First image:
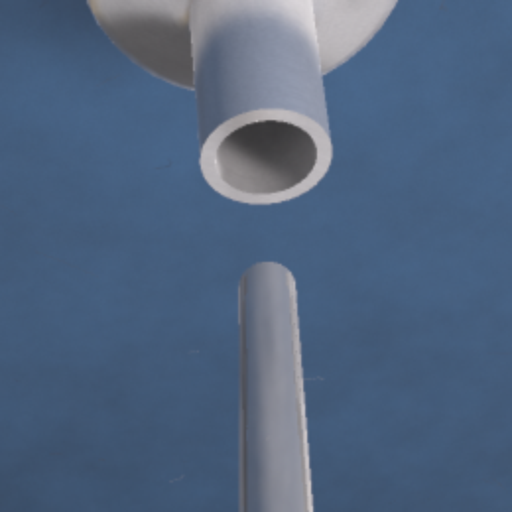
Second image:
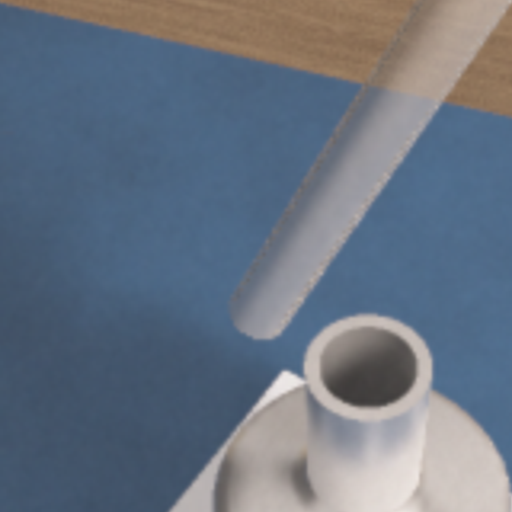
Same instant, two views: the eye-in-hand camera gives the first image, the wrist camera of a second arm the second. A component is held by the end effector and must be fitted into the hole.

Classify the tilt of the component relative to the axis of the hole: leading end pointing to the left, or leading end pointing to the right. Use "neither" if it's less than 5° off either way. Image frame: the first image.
neither

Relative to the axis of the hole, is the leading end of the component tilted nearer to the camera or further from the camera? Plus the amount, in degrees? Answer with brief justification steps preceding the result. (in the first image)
If it were straight, the component would be seen about 52° from end-on
It's seen about 27° from end-on
Its rear end leans 52 - 27 = 25° nearer to the camera, so its leading end points further from the camera
So: Further, 25°

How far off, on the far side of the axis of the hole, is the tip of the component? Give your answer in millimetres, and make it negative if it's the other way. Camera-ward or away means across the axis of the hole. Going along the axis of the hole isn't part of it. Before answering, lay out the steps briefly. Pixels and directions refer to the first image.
The first image: leading end at x=267, y=287, hole at x=266, y=158
The second image: leading end at x=256, y=314, hole at x=368, y=366
Let g be the gap along the axis, d the offset away from the first image's camera, and s the offset to the right in the first image
s ≈ -1.9 mm
In the first image it looks 19.6 mm out along the axis: 0.73 g + 0.69 d = 19.6
In the second image it looks -17.0 mm across the axis (right is positive): -1.0 d + 0.05 s = -17.0
Solving: g = 10.9 mm, d = 16.9 mm
So: 16.9

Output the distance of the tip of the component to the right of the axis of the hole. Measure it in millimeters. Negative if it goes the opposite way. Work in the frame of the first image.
-1.9
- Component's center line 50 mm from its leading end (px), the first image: x=274, y=468
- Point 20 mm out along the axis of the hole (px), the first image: x=276, y=262
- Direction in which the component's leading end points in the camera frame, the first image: [0.00, -0.61, 0.79]
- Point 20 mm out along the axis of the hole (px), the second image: x=372, y=286
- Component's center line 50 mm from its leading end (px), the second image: x=414, y=75
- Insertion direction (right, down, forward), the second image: [0.00, 0.50, 0.87]
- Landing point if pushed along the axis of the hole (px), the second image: x=259, y=356
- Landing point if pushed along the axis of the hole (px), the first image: x=261, y=234
